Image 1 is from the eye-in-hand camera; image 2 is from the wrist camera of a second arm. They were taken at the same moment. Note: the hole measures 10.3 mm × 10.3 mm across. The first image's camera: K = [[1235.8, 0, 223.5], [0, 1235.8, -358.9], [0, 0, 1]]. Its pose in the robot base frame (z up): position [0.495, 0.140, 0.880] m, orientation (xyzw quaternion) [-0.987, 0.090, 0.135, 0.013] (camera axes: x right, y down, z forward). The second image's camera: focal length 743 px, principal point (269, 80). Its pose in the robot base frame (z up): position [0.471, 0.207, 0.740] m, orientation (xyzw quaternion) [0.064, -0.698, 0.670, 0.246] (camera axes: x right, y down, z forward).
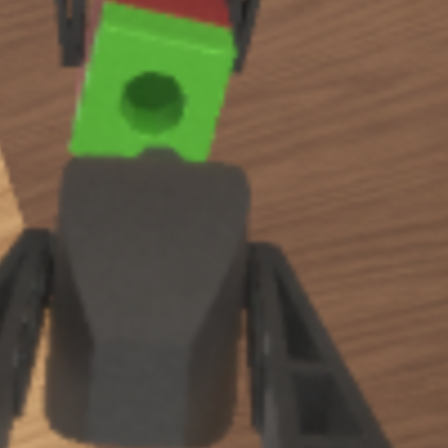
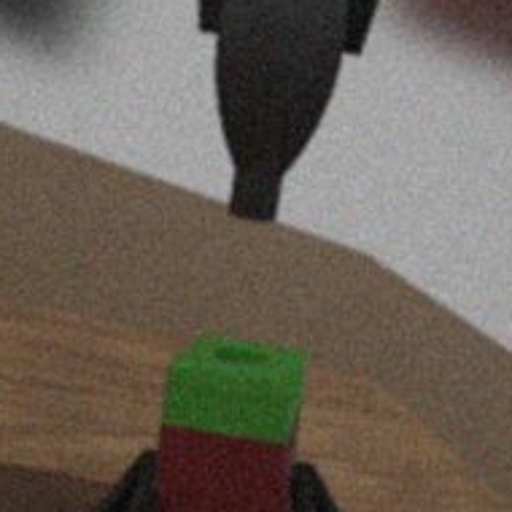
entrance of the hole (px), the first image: (152, 104)
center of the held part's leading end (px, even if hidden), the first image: (158, 178)
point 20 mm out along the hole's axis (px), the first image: (153, 171)
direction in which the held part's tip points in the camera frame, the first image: [-0.02, 0.07, 1.00]
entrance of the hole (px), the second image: (240, 354)
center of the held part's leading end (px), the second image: (252, 214)
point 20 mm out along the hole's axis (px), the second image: (251, 243)
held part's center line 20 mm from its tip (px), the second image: (269, 107)
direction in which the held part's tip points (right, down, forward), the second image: [-0.16, 0.98, 0.08]
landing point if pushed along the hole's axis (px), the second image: (238, 357)
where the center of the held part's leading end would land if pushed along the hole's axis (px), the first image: (156, 92)
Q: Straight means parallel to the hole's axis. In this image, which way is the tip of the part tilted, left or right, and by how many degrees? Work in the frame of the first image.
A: Right, 2 degrees
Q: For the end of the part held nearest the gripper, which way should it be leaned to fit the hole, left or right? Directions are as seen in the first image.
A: right
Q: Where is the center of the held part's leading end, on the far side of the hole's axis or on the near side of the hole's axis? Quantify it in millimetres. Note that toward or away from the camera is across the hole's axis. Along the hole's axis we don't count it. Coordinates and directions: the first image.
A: 1.9 mm to the near side
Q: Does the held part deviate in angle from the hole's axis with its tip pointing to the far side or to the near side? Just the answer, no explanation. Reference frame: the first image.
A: far side
